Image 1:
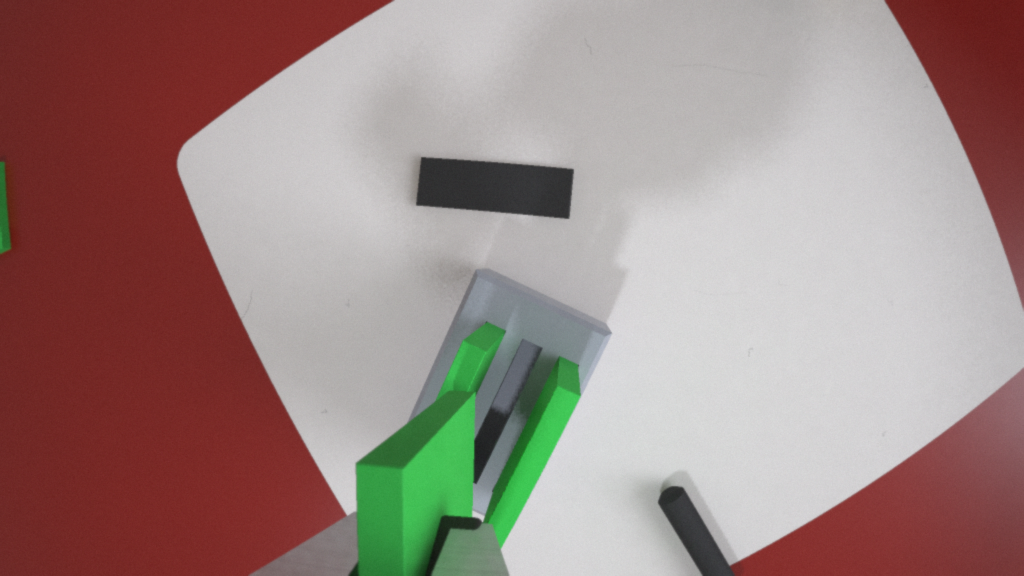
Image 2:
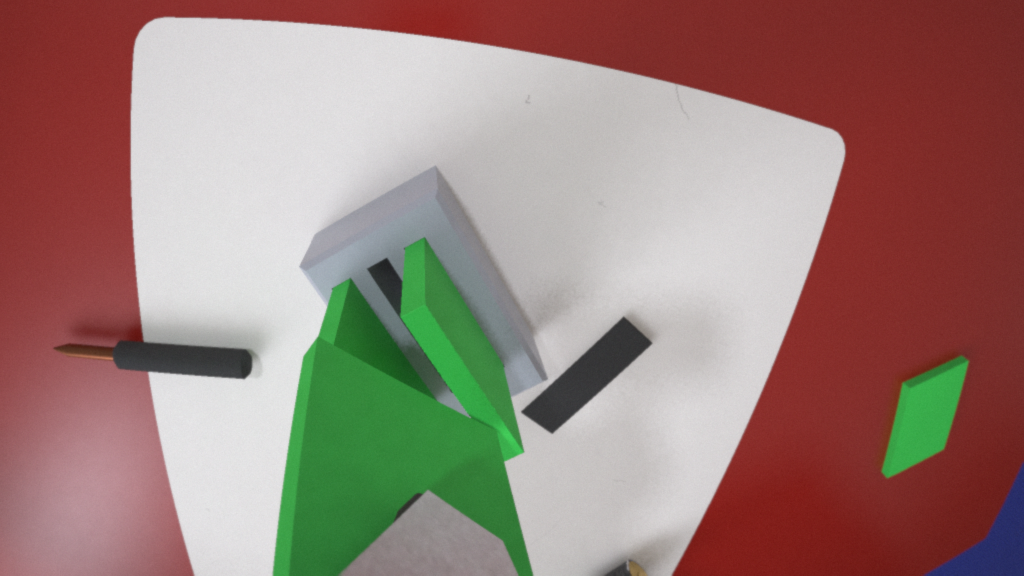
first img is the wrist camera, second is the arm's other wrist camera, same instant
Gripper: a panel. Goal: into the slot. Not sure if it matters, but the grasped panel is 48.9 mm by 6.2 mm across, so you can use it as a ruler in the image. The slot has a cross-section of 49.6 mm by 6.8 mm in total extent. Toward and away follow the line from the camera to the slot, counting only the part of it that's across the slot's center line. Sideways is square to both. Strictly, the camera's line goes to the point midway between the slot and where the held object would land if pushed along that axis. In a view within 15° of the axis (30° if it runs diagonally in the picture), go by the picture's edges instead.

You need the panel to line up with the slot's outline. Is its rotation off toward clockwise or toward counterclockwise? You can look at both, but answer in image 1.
It's off toward counterclockwise.
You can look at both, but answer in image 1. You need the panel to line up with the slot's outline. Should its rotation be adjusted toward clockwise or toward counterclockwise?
It should be adjusted toward clockwise.
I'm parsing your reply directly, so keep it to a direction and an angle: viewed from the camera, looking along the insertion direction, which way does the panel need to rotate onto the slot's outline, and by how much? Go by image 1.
clockwise 23.4°
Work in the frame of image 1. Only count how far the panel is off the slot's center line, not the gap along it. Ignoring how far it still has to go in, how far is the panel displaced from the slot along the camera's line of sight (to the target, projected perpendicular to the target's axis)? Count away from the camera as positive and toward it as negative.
+8.5 mm
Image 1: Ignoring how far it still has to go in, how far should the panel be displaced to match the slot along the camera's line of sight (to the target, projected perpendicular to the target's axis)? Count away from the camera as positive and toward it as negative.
-8.5 mm
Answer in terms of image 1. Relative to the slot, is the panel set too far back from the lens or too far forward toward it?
Too far back from the lens, 8.5 mm.
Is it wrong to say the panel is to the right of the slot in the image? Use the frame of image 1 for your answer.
Yes
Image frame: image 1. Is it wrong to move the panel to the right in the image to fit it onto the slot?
No
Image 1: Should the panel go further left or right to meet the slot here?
right
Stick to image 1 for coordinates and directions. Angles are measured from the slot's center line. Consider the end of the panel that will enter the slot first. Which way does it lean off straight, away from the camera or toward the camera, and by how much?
Away from the camera, 5.2°
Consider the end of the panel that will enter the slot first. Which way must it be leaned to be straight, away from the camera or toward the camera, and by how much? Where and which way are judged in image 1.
Toward the camera, 5.2°
